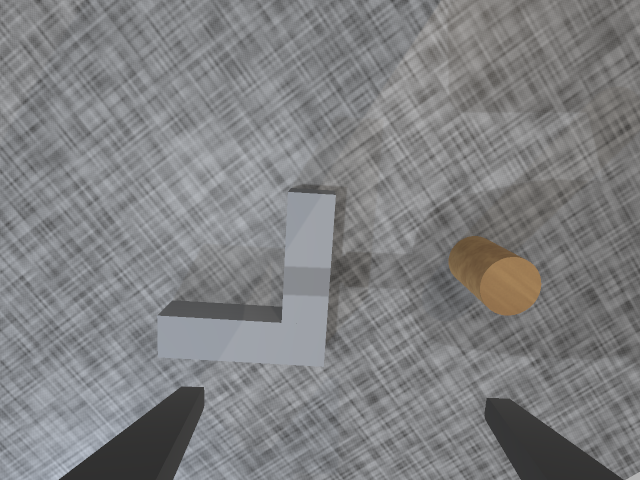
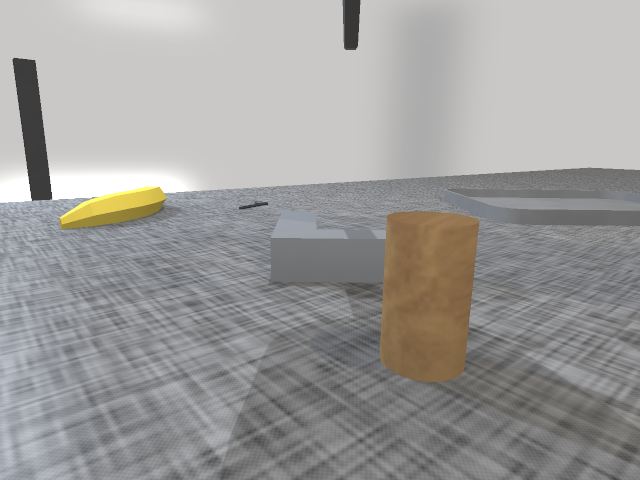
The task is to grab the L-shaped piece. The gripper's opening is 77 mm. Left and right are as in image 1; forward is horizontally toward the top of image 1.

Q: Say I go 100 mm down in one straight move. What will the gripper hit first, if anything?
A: Nothing
